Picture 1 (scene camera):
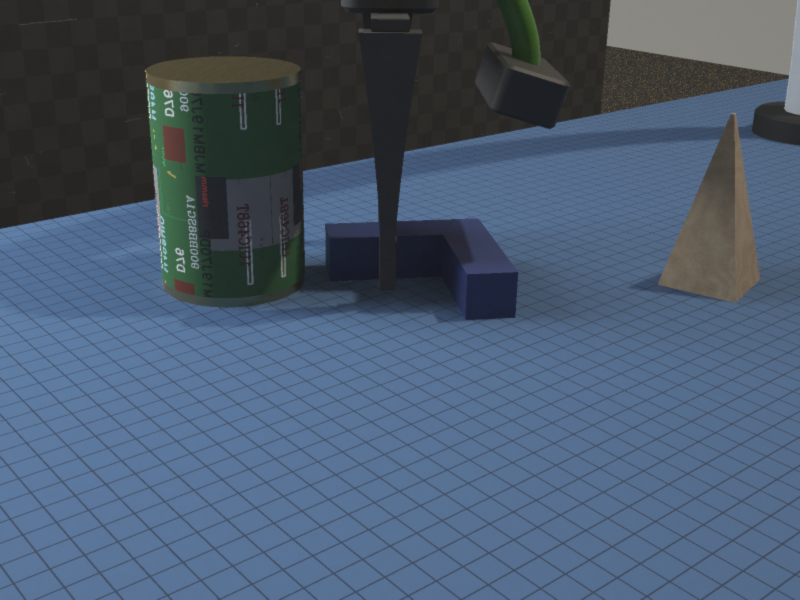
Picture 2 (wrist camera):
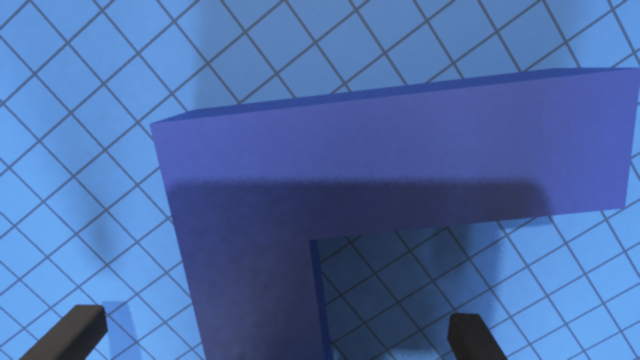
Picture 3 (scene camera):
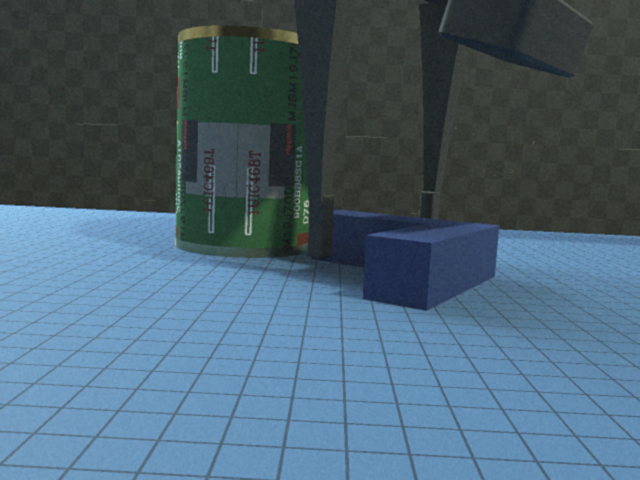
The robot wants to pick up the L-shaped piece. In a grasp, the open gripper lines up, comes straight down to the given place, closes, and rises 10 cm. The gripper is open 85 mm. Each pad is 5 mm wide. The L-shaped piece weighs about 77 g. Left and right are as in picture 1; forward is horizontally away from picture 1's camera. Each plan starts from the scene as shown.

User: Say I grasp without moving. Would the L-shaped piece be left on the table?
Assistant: No

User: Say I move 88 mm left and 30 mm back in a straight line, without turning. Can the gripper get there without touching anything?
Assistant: No

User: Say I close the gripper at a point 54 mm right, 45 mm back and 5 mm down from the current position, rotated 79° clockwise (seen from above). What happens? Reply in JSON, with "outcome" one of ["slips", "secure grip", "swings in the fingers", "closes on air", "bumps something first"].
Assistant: {"outcome": "secure grip"}
